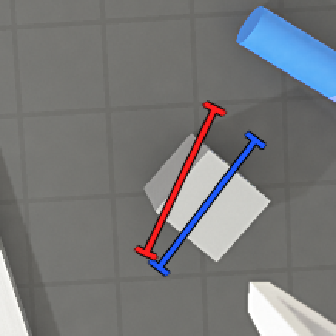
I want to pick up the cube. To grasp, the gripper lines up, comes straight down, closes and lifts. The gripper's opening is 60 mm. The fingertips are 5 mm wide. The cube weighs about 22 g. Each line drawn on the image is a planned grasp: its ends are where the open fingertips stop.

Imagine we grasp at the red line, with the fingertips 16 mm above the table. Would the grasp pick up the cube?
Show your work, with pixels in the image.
Open fingertips: (145, 253) and (214, 108)
Way in: clear.
The fingers overlap it by 13 mm from their tips.
Width at the pads: 30 mm
Once gripped, the pads press on it about 5° from head-on.
Weight: about 22 g
Center of mass: (203, 194), 12 mm horizontally from the middle of where it's gripped
The pads can hold that.
Answer: Yes.
